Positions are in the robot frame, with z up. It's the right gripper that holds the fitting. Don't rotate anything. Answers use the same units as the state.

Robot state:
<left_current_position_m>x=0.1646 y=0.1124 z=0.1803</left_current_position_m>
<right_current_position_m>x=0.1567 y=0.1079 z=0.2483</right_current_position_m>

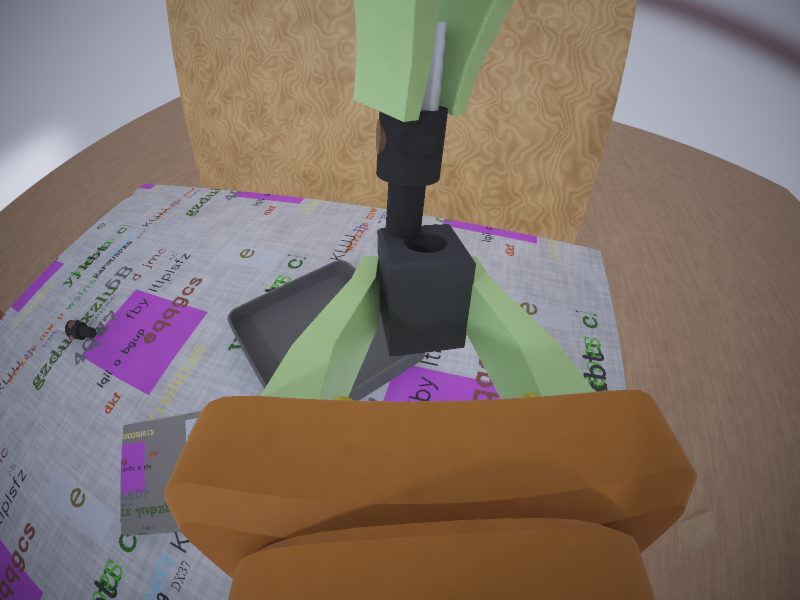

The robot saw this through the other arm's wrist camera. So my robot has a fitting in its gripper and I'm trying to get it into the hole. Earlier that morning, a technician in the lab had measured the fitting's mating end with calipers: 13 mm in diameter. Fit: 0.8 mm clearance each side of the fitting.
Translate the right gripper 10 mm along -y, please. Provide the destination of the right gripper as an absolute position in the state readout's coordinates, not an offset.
x=0.1567 y=0.0979 z=0.2483
